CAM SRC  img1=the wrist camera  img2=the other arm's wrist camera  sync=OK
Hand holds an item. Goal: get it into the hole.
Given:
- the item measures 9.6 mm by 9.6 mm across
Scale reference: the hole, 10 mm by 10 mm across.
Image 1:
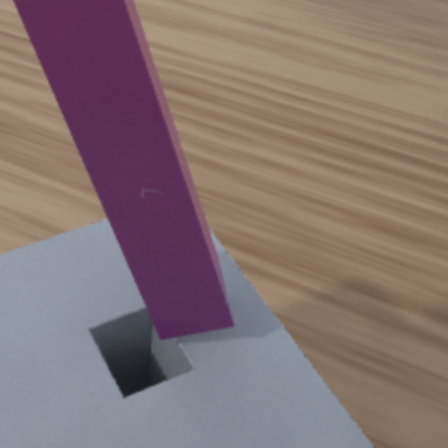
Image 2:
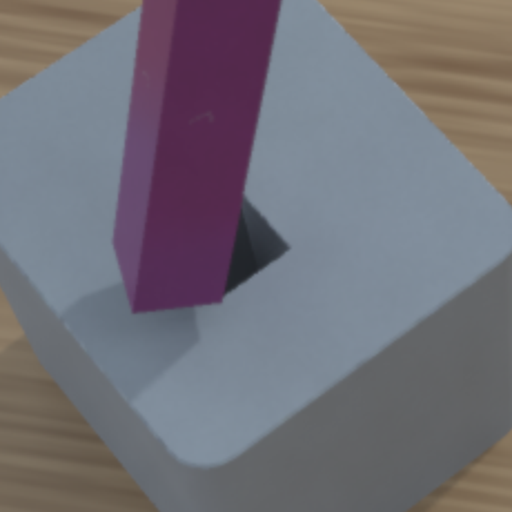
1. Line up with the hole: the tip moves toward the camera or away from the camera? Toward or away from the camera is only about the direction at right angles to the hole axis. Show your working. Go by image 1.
Image 1: tip at (190, 297), hole at (140, 347)
Image 2: tip at (166, 272), hole at (226, 243)
Let g be the gap along the axis, d the offset away from image 1's camera, and s the offset to the right in image 1
s ≈ 5.9 mm
In image 1 it looks 6.8 mm out along the axis: 0.58 g + 0.81 d - 0.03 s = 6.8
In image 2 it looks -1.4 mm out along the axis: 0.49 g - 0.85 d + 0.18 s = -1.4
Solving: g = 4.4 mm, d = 5.4 mm
=> toward
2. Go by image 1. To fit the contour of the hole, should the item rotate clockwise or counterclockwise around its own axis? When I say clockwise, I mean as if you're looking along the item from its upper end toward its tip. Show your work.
Across its tip, its midline runs from (154, 304) to (226, 290)
Matched to the hole, that would run from (159, 316) to (220, 278)
So it's rolled about 22° clockwise
=> counterclockwise
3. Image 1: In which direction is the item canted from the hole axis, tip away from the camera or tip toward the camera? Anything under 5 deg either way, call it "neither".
away
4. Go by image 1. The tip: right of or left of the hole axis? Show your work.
Tip at (190, 297), hole at (140, 347)
Gap along the axis ≈ 4.4 mm
Pushed straight in, it lands at (188, 319)
Its miss has a component of 45.8 px right
Scale that way ≈ 7.79 px/mm
Offset = 45.8 / 7.79 = 5.9 mm
=> right
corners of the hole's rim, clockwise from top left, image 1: (88, 328), (154, 303), (194, 368), (124, 397)
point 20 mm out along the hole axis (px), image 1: (147, 237)
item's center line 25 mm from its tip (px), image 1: (146, 181)
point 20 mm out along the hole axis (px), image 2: (199, 148)
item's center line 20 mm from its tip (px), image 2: (187, 146)
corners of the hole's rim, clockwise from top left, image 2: (162, 237), (236, 186), (290, 248), (216, 300)
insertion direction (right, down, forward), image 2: [0.02, 0.41, 0.91]
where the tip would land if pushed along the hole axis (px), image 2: (173, 291)
